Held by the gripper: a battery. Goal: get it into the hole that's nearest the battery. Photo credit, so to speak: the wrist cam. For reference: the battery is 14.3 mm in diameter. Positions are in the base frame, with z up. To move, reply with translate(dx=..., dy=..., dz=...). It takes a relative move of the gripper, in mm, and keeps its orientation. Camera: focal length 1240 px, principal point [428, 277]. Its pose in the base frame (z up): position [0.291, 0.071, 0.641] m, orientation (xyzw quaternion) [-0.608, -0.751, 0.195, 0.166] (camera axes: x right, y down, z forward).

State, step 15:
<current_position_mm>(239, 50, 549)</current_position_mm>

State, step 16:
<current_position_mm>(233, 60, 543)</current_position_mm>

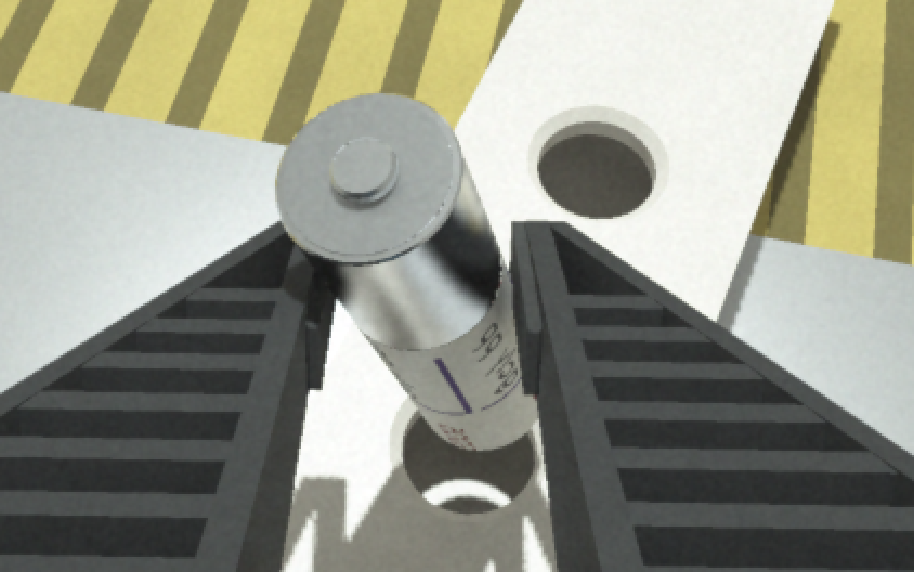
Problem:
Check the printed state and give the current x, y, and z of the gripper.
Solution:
(233, 60, 543)

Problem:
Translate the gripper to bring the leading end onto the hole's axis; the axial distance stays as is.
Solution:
translate(dx=3, dy=-1, dz=0)
